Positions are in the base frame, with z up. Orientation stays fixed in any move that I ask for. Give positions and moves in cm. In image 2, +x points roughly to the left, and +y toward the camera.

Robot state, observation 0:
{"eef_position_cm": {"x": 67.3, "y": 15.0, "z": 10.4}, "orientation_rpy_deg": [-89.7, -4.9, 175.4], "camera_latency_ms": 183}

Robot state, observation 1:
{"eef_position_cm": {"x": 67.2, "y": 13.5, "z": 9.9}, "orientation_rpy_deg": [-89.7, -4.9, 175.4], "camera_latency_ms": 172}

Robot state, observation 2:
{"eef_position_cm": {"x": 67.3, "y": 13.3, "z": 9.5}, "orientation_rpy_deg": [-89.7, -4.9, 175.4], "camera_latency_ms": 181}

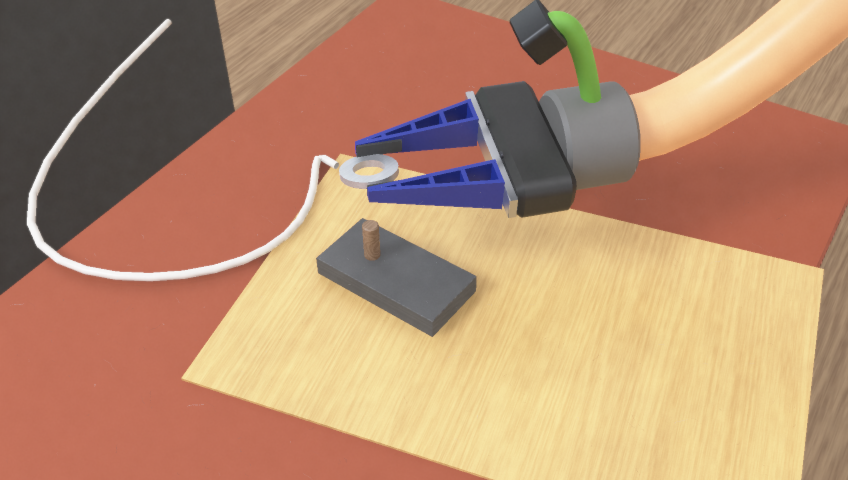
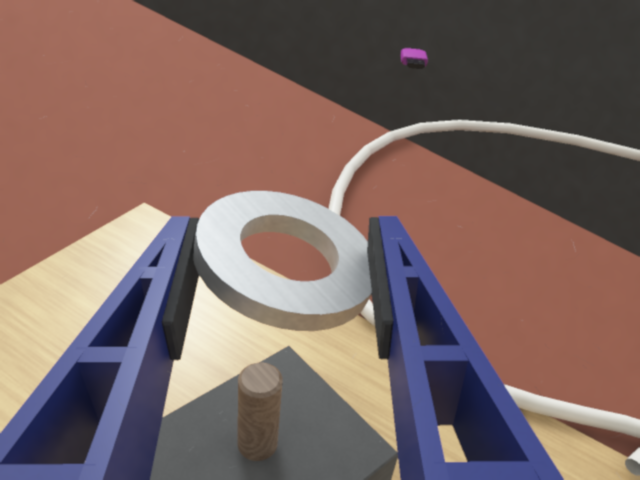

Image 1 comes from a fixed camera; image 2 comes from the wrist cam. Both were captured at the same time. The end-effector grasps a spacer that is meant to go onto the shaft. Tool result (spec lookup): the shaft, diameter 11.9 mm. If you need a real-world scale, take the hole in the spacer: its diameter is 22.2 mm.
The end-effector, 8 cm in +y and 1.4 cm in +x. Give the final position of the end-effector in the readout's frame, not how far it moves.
{"x": 68.7, "y": 21.3, "z": 9.5}

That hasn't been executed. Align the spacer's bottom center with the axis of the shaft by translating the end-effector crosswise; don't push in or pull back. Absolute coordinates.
{"x": 67.7, "y": 13.0, "z": 9.5}

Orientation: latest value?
[-89.7, -4.9, 175.4]

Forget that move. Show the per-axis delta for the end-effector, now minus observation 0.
{"x": 0.0, "y": -1.7, "z": -0.9}

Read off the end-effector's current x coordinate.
67.3
